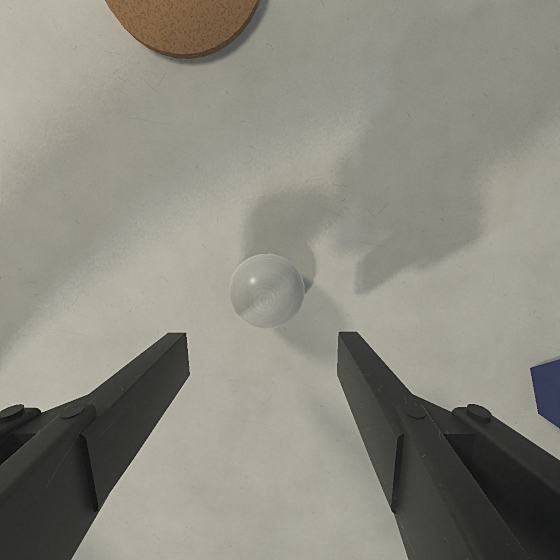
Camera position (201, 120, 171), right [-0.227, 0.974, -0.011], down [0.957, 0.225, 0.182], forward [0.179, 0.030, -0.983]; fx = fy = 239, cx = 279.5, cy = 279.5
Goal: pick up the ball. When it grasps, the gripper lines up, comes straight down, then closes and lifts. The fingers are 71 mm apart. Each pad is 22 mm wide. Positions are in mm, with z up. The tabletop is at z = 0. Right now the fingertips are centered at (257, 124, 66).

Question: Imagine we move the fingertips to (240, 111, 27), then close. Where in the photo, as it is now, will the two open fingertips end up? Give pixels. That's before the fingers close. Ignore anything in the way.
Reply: (196, 294) and (310, 294)

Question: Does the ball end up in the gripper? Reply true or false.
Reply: true

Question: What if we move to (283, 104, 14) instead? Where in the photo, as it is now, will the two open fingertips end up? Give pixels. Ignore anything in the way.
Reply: (182, 345) and (283, 344)

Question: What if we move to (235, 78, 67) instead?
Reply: (94, 288) and (252, 286)
